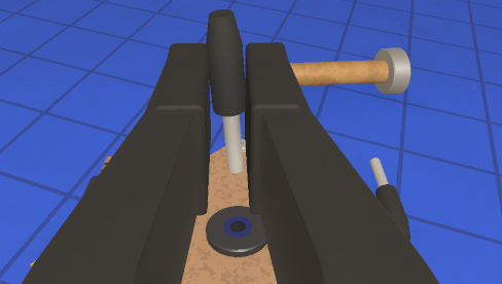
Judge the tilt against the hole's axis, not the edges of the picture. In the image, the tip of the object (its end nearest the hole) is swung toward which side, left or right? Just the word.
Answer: right
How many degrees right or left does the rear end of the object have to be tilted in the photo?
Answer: 2° right.
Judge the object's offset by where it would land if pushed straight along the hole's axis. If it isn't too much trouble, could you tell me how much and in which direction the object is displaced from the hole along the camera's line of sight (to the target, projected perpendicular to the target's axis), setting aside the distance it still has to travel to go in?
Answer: 1.1 mm toward the camera
